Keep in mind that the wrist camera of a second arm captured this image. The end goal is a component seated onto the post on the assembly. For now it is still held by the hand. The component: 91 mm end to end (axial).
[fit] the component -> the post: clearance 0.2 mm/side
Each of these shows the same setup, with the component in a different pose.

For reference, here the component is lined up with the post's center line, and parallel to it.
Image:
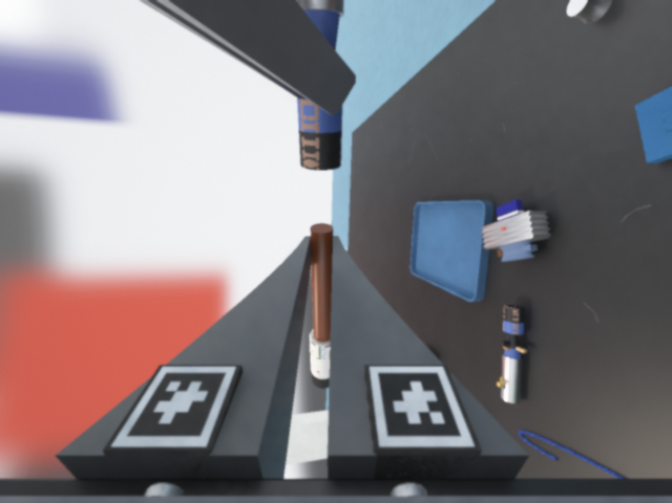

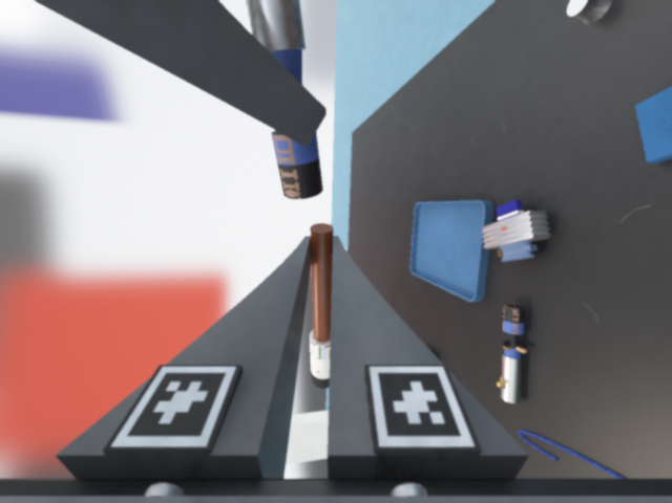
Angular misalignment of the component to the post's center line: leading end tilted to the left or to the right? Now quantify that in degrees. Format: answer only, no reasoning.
6° right
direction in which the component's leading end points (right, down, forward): [0.09, 0.84, 0.54]
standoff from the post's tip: 18 mm

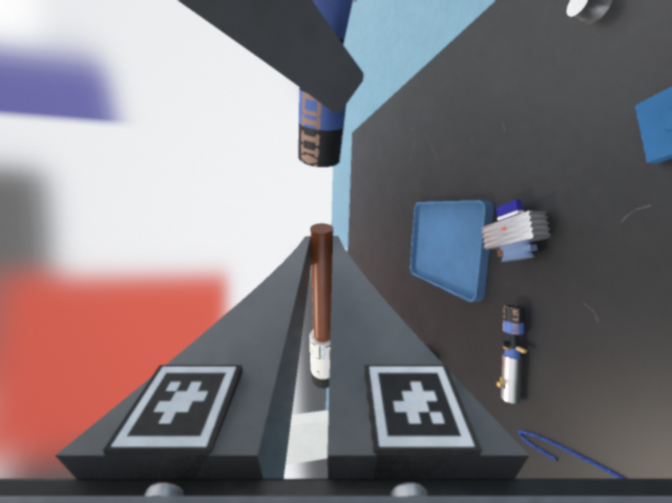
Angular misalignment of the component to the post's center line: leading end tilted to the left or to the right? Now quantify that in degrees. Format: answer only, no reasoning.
5° left
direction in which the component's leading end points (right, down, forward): [-0.10, 0.77, 0.63]
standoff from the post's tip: 32 mm

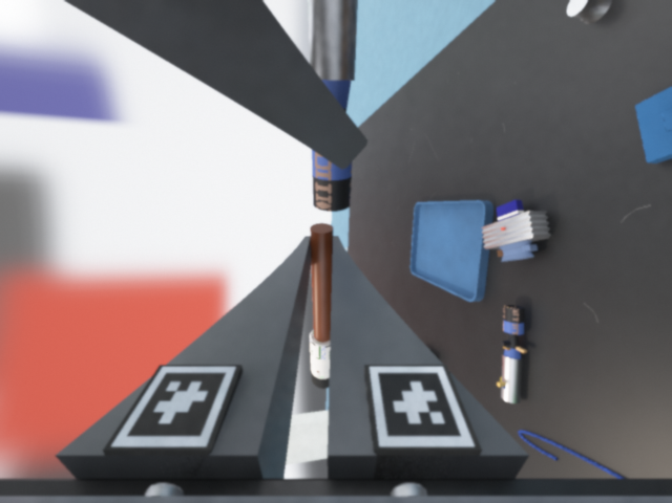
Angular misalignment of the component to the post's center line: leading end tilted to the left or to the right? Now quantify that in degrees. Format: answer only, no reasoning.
0°
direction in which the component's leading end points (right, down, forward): [-0.01, 0.86, 0.51]
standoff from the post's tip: 11 mm

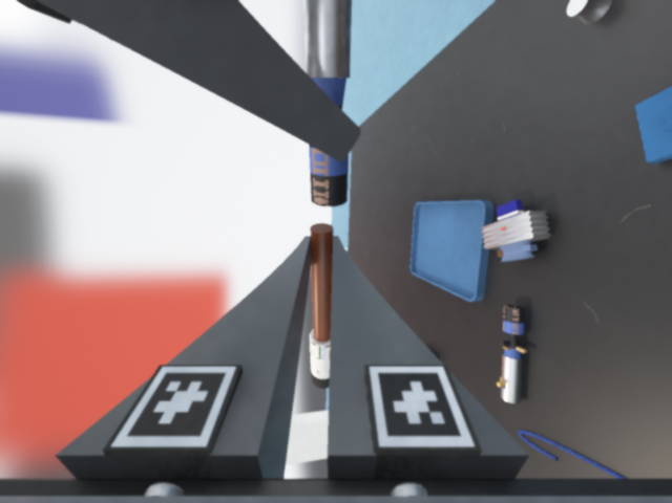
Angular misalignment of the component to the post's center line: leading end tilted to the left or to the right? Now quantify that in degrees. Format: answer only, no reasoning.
1° right
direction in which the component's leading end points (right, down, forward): [-0.01, 0.86, 0.52]
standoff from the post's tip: 11 mm

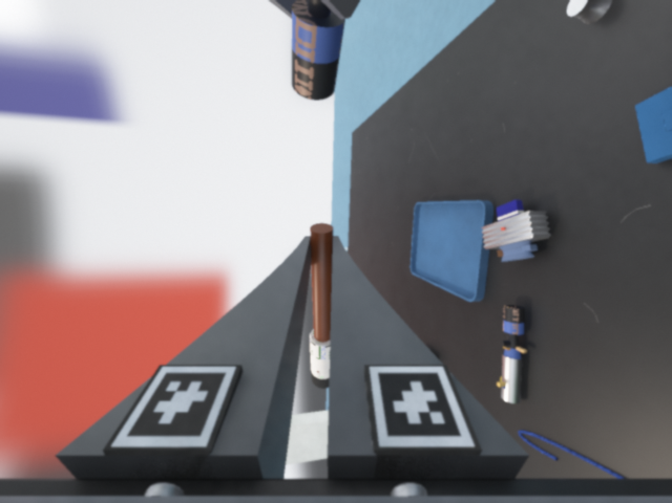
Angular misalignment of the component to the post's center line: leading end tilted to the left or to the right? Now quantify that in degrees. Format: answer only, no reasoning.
6° left
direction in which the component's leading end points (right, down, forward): [-0.15, 0.43, 0.89]
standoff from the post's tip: 57 mm

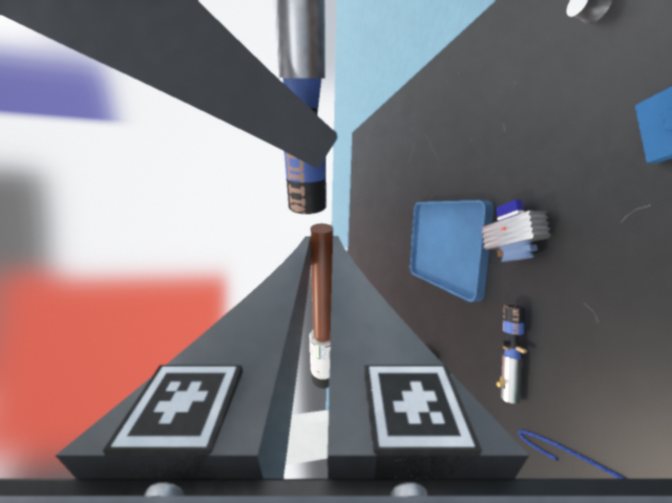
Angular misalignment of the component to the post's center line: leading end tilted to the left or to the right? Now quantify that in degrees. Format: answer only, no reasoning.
0°
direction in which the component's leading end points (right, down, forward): [-0.01, 0.86, 0.51]
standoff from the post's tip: 11 mm

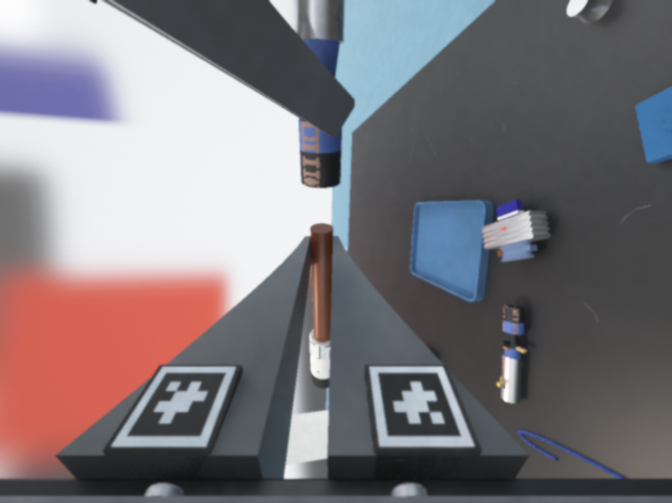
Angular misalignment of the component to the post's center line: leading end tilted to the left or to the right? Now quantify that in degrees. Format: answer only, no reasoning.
0°
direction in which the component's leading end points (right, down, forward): [-0.02, 0.86, 0.51]
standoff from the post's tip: 21 mm
